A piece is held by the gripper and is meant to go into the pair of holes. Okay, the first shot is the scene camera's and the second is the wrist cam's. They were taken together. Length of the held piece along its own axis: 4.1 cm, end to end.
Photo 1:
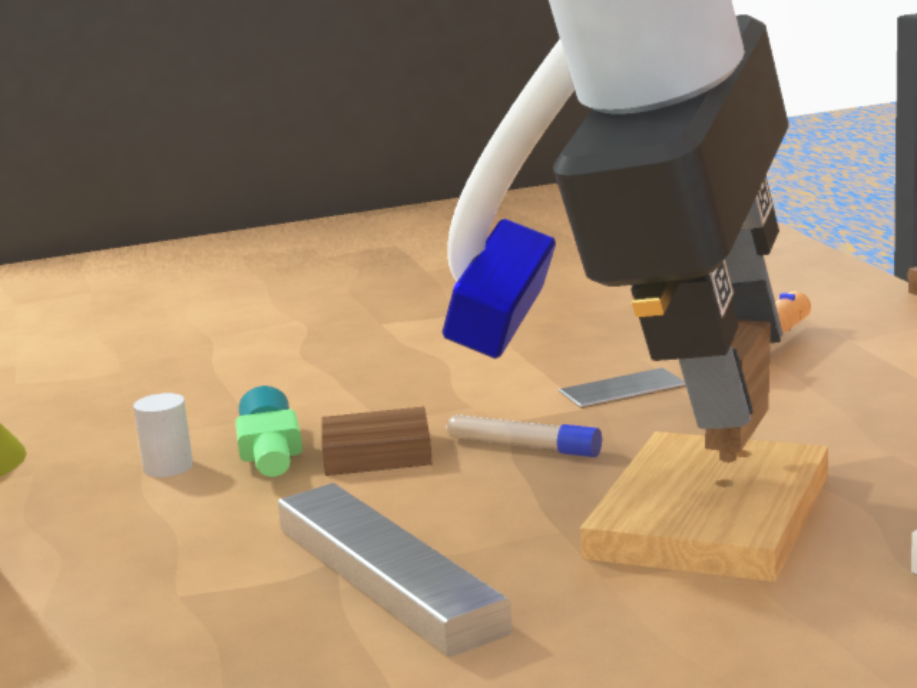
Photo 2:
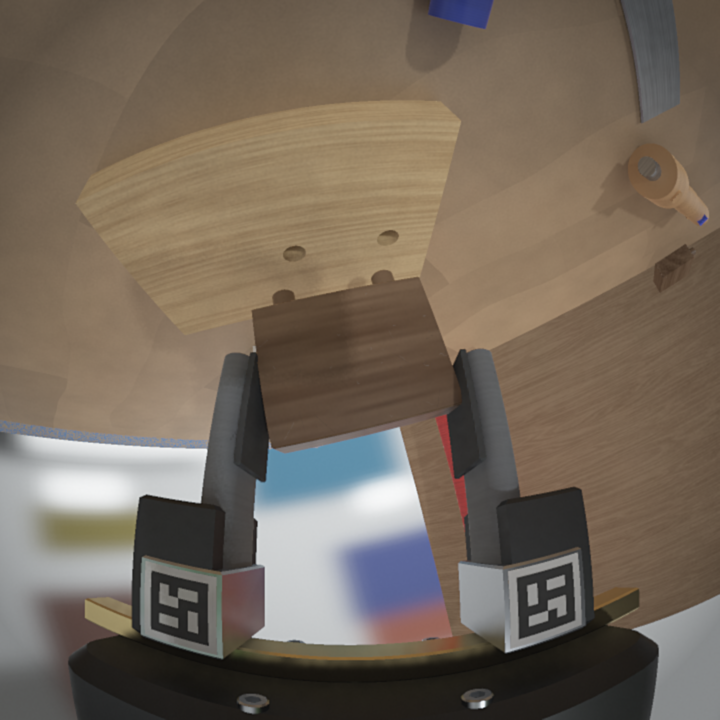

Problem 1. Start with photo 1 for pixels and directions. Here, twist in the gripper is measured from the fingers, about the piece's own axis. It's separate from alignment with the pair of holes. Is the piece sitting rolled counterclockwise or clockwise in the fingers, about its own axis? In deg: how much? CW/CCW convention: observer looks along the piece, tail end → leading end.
clockwise, 1.4°

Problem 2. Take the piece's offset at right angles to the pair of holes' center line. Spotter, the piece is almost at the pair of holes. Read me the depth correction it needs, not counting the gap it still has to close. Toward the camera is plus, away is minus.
-5.5 mm

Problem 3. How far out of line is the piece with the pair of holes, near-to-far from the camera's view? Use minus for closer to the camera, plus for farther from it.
-5.5 mm
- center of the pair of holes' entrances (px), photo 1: (734, 468)
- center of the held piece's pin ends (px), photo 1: (737, 445)
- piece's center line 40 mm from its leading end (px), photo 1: (739, 341)
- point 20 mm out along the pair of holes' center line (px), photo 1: (732, 417)
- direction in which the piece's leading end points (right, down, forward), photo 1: [0.04, 0.94, 0.33]
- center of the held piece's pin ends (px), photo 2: (332, 284)
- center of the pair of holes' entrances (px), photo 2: (341, 245)
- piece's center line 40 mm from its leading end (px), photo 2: (368, 428)
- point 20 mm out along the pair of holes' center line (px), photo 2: (357, 300)
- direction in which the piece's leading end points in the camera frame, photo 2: [-0.24, -0.91, 0.34]
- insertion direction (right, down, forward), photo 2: [-0.23, -0.90, 0.37]
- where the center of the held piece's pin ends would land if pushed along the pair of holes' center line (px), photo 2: (325, 254)
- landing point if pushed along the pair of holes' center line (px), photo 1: (738, 474)
